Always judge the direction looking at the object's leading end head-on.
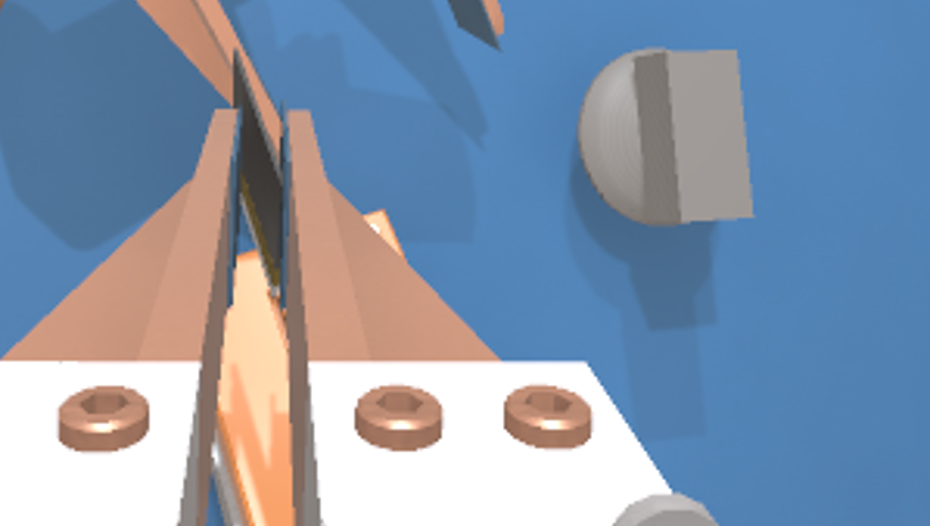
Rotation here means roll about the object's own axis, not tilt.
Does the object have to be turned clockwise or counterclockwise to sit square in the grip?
Counterclockwise
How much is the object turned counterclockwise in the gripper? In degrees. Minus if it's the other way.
-18.8
